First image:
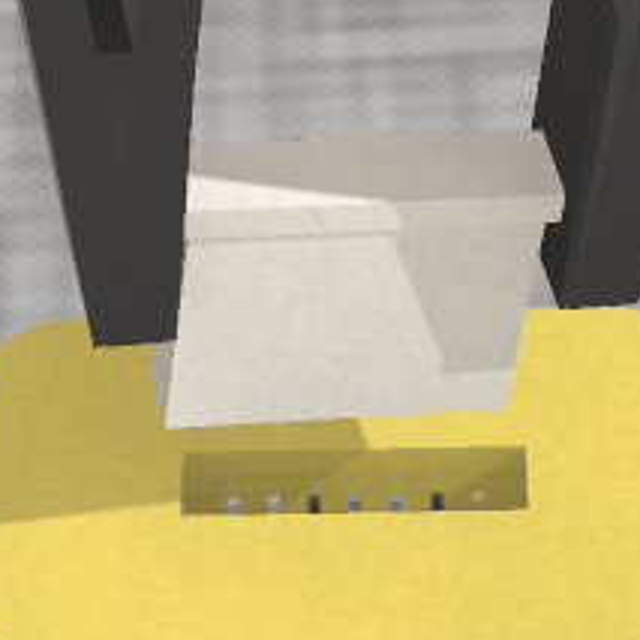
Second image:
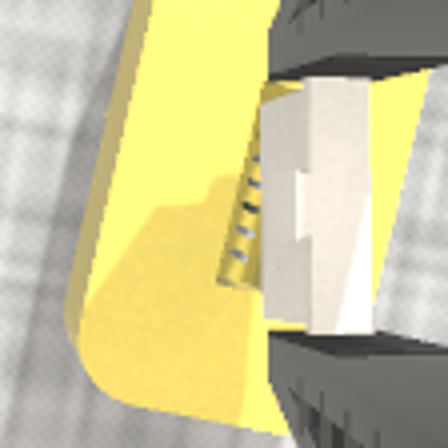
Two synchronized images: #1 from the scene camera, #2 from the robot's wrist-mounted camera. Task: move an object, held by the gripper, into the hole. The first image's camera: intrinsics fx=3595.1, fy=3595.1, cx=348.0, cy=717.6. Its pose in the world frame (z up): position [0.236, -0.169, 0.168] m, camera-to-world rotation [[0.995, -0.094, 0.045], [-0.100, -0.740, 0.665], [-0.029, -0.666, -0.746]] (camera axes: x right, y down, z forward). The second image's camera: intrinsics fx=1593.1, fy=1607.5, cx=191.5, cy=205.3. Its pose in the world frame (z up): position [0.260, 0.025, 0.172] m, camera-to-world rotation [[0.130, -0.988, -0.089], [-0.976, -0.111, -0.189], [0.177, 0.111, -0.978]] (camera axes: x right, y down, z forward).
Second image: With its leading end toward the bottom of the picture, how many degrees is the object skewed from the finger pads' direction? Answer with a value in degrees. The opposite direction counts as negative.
2

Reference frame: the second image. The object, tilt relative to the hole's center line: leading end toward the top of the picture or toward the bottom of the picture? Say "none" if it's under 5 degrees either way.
down

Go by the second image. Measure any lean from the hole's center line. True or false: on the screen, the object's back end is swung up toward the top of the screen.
True

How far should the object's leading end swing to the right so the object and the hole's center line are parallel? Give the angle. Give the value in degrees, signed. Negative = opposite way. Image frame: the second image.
3

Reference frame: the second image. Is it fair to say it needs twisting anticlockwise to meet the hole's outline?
No

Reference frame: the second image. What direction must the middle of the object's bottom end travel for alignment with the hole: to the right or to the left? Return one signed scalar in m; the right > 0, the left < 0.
0.000

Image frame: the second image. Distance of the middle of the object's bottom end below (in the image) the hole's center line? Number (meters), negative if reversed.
0.001

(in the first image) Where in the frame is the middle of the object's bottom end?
[327, 392]

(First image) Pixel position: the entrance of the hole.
[354, 480]

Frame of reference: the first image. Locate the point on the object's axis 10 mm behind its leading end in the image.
[348, 266]

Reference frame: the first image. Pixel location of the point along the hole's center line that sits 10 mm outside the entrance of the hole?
[349, 359]

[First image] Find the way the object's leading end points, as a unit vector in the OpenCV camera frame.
[-0.13, 0.65, 0.75]

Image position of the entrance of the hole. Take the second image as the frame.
[264, 188]

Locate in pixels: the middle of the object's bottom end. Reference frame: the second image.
[285, 211]

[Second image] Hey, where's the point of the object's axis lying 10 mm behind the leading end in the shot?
[316, 208]

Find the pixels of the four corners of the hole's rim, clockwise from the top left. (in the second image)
[263, 80], [314, 92], [266, 295], [215, 283]

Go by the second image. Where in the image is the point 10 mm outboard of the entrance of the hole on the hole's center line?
[288, 199]

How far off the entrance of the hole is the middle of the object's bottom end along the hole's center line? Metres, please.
0.008 m

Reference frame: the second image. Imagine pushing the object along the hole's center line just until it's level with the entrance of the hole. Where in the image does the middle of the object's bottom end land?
[267, 202]

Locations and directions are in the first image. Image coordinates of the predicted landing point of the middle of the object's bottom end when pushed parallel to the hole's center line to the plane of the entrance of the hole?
[331, 487]

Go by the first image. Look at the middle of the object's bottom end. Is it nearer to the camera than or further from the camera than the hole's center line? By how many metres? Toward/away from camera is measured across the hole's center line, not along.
0.001 m nearer

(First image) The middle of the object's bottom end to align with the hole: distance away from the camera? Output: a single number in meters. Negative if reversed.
0.001
